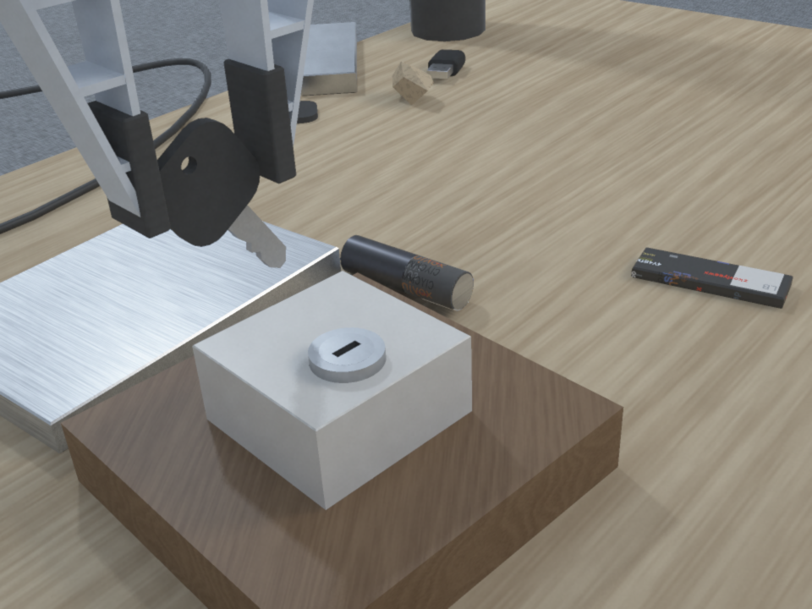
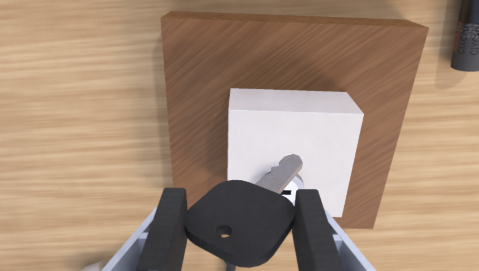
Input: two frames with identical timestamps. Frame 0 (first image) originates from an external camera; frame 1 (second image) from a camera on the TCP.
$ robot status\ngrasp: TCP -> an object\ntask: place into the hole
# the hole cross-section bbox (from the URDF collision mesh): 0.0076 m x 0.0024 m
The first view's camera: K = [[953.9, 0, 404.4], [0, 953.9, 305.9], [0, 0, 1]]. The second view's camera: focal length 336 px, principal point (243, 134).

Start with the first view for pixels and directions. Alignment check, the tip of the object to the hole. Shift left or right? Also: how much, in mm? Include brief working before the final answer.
Tip at (280, 263), hole at (346, 348)
Gap along the axis ≈ 13.9 mm
Pushed straight in, it lands at (286, 309)
Its miss has a component of 54.8 px left
Scale that way ≈ 4.02 px/mm
Offset = 54.8 / 4.02 = 13.6 mm
So: right, 13.6 mm

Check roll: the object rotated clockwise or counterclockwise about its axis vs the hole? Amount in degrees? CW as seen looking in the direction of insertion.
counterclockwise, 1 deg

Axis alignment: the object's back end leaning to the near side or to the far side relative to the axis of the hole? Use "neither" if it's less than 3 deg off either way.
near side

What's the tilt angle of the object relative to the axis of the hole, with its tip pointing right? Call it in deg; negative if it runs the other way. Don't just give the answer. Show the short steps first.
Tip at (280, 263)
30 mm back along its center line: (214, 194)
If it were straight, that would be at (265, 151)
The difference has a component of 53.8 px left
At about 4.4 px/mm, that's 53.8 / 4.4 = 12.2 mm
Its back end leans asin(12.2 / 30) = 24° that way, so its tip points right
So: 24

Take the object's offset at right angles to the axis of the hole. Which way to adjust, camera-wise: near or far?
Near.

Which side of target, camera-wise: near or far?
Far.
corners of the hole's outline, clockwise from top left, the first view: (331, 353), (355, 340), (361, 344), (337, 357)
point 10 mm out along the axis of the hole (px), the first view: (343, 314)
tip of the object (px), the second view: (296, 157)
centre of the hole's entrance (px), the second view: (281, 192)
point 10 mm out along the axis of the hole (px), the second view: (284, 208)
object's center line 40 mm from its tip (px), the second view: (227, 231)
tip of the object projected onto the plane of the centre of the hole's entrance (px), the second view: (290, 138)

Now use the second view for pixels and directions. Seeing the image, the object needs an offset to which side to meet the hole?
The left

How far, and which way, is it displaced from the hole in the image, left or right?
7.6 mm right
